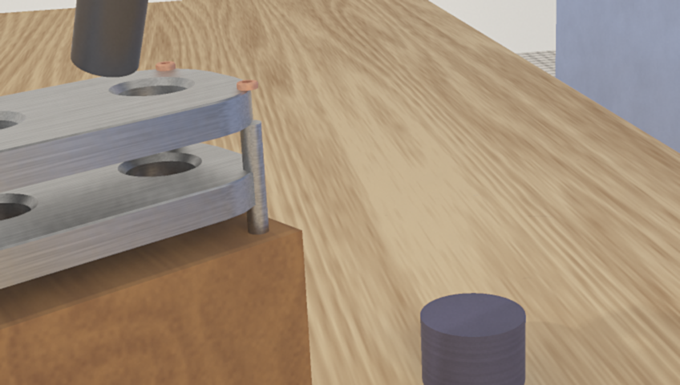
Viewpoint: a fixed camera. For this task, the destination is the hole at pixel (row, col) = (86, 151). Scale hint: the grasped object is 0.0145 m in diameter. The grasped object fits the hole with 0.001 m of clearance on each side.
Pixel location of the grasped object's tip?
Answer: (105, 60)

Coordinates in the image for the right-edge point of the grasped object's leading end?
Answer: (139, 63)

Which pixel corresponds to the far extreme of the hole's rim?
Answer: (150, 79)

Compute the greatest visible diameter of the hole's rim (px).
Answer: 72 px

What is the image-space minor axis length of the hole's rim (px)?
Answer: 15 px

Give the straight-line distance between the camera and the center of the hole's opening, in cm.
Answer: 25.9 cm

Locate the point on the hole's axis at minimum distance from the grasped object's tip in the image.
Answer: (147, 45)

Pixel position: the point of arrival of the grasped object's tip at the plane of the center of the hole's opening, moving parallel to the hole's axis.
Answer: (110, 103)

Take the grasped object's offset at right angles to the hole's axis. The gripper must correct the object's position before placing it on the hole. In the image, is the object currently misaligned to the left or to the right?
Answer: To the left

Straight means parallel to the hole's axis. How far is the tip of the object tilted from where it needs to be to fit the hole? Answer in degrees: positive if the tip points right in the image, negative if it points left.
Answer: -12°

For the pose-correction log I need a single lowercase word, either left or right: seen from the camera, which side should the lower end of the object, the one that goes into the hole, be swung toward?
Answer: right

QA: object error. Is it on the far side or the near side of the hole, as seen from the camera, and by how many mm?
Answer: Near side, 14.3 mm

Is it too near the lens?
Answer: Yes

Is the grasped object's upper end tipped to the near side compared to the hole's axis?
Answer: Yes

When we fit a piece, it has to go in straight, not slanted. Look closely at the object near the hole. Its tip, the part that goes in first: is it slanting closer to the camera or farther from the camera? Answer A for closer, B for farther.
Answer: B

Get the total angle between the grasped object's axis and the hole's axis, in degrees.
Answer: 22 deg
